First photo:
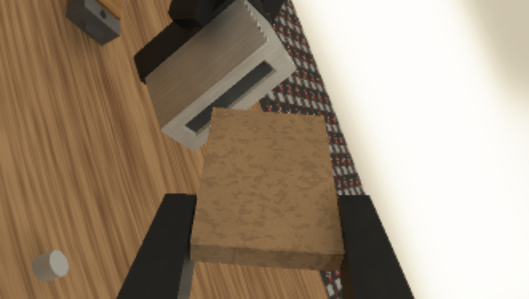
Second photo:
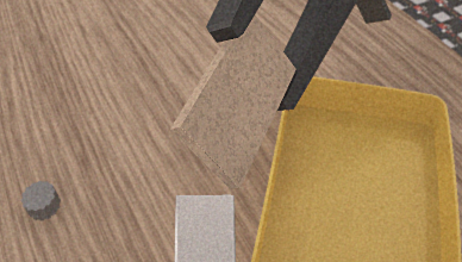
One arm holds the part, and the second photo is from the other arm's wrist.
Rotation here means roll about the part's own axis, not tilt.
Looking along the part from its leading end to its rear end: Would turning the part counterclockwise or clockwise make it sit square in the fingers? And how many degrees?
clockwise, 5 degrees
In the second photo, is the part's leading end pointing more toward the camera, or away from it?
toward
